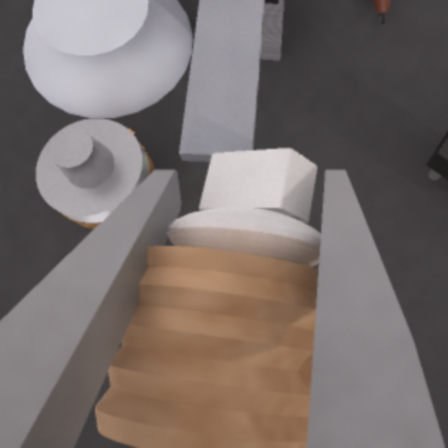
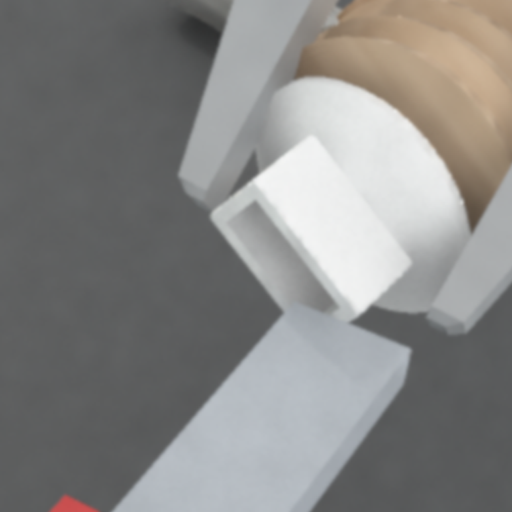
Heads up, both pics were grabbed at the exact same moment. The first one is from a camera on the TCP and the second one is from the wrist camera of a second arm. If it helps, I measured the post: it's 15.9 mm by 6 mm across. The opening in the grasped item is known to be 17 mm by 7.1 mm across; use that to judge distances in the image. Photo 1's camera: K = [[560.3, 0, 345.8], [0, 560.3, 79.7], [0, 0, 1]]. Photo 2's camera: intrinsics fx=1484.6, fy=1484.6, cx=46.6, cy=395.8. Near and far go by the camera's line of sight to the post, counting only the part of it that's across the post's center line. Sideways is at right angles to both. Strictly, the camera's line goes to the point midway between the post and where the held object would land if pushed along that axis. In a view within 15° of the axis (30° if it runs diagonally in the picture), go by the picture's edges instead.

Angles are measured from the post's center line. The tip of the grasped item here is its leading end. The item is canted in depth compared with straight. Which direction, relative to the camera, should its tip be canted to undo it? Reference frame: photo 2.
Toward the camera

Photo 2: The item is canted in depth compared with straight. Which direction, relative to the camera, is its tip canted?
Away from the camera

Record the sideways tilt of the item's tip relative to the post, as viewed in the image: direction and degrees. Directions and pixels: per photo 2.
Left, 6°

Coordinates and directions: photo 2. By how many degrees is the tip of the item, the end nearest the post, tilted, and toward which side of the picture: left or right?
6° to the left

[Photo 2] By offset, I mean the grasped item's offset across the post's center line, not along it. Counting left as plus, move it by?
-12.6 mm

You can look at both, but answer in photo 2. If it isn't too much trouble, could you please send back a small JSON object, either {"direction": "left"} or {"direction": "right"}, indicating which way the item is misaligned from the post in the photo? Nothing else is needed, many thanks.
{"direction": "left"}

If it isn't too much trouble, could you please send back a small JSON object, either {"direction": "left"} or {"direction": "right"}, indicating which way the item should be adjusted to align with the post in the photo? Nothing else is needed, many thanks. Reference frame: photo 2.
{"direction": "right"}

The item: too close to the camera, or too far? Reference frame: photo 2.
Too close

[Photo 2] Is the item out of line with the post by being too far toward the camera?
Yes
